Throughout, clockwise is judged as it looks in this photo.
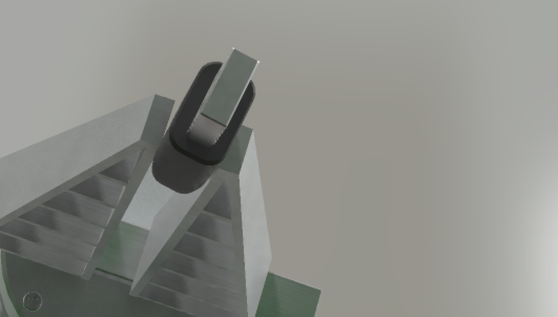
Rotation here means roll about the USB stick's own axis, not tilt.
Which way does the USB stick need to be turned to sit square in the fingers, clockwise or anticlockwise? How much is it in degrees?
anticlockwise, 8 degrees
